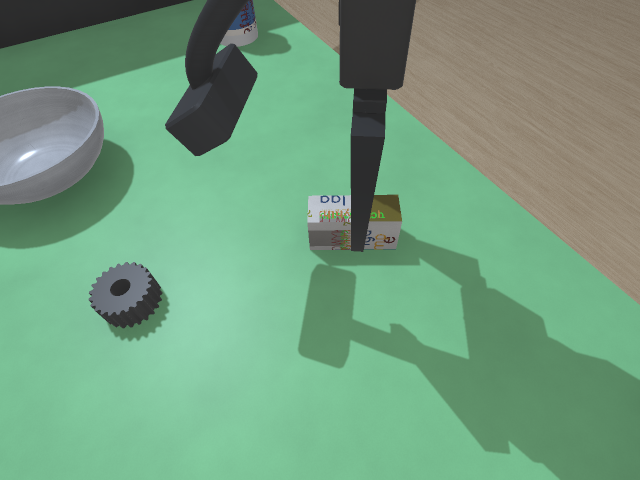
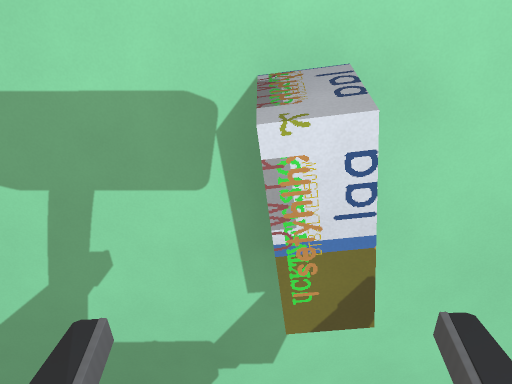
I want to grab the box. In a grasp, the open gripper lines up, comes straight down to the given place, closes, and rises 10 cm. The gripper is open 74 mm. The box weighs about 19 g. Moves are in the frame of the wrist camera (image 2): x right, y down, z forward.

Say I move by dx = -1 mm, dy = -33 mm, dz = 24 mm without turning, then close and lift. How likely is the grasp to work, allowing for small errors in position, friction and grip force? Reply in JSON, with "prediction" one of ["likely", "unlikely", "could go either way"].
{"prediction": "likely"}

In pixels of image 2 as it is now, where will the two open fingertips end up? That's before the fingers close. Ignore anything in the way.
[137, 188] and [397, 181]

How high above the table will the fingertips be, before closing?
24 mm

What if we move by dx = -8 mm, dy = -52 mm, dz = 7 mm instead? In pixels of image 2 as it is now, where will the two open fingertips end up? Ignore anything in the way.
[88, 108] and [391, 99]

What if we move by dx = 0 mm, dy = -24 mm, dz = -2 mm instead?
[107, 224] and [439, 216]
